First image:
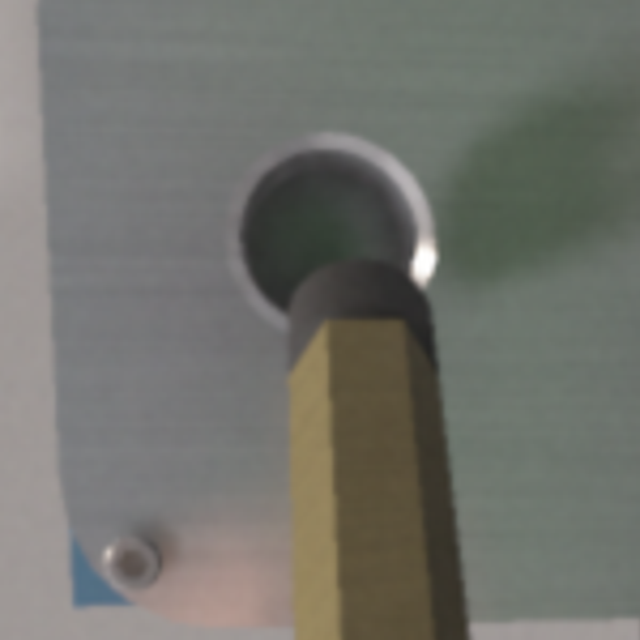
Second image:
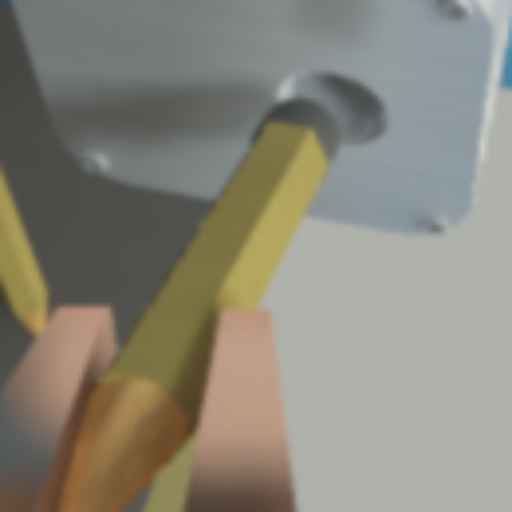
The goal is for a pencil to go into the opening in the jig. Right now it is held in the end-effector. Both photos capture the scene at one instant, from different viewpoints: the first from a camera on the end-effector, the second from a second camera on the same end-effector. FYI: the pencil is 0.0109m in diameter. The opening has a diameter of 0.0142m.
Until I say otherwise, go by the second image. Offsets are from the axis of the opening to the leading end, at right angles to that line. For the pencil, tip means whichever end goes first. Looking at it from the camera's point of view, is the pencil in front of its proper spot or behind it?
front
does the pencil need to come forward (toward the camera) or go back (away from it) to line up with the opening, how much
back, 5 mm
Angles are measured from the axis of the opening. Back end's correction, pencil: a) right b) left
a
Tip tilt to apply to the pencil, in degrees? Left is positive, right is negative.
+5°
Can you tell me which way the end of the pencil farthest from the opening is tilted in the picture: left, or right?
Left
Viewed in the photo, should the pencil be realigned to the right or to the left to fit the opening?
Right
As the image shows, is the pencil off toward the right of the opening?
No
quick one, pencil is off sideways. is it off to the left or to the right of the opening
to the left
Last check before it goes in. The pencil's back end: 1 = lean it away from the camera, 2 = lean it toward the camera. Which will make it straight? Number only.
1
